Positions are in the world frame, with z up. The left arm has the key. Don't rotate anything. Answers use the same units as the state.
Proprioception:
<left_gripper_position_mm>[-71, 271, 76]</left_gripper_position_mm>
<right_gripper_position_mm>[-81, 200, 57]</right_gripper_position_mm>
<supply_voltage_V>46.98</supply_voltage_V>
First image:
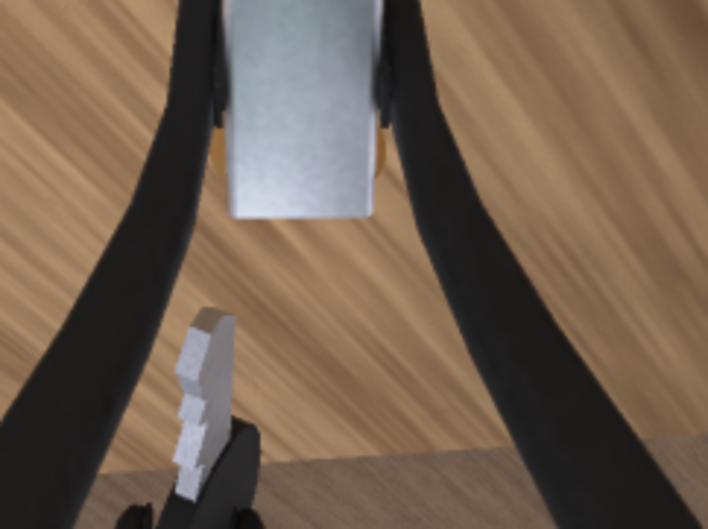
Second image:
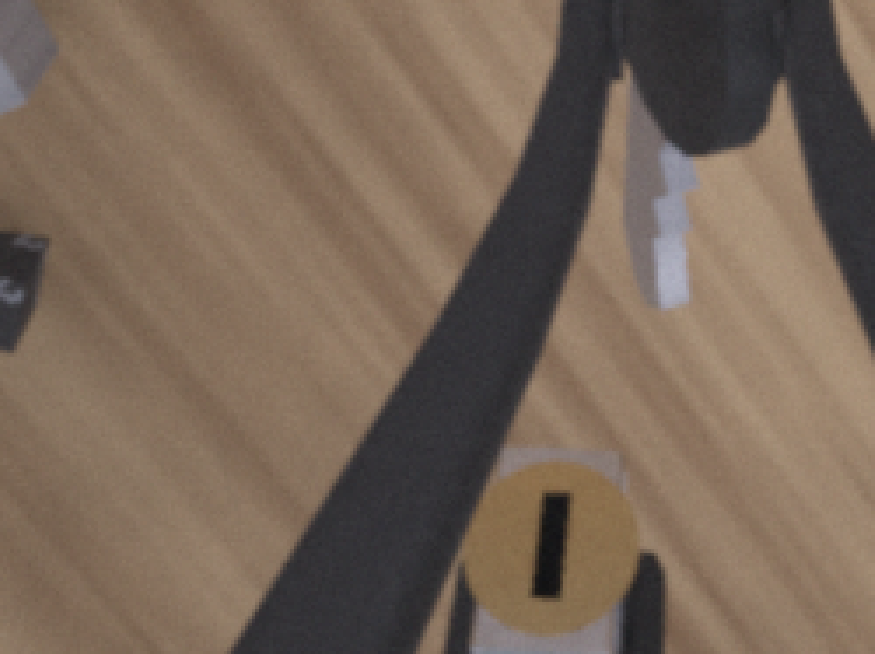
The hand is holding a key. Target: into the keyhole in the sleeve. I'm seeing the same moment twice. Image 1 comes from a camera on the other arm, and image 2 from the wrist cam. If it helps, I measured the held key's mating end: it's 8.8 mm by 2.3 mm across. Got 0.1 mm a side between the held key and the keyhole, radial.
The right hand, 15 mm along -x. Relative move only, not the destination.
[-15, 0, 0]
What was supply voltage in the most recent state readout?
46.98 V
